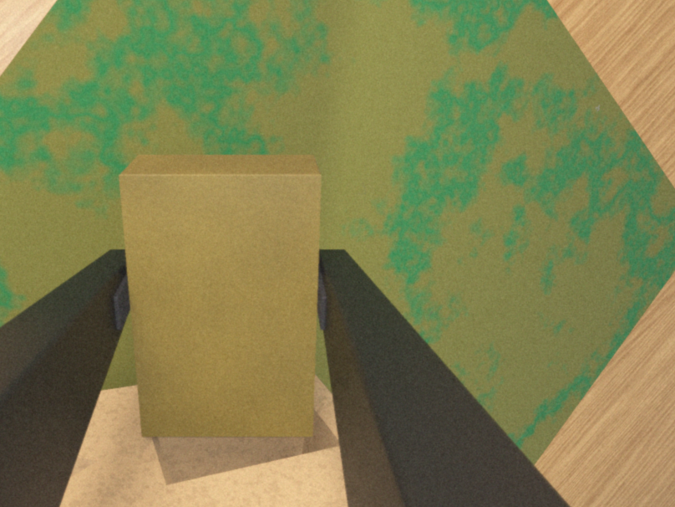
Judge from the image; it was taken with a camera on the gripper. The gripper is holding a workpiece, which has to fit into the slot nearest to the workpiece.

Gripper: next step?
Swing the workpiece's tail end 4° right and 4° farther from the camera, pivoting on its tip. Roll it 22° counterclockwise, as seen from its tail end. Move the workpiece 5.2 mm right and 1.4 mm closer to the camera. Then push it straight in.
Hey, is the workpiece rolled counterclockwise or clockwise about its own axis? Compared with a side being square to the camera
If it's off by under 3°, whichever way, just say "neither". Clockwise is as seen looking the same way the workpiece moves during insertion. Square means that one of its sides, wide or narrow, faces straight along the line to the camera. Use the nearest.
Clockwise
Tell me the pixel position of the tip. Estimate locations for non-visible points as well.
x=229, y=413
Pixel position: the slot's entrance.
x=249, y=430
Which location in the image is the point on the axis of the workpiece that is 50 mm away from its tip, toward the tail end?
x=224, y=225
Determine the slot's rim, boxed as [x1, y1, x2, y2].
[155, 394, 343, 476]
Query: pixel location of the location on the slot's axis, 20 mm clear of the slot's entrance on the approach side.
x=254, y=358
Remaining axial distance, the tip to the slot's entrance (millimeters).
3.6 mm
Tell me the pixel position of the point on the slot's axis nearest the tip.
x=250, y=417
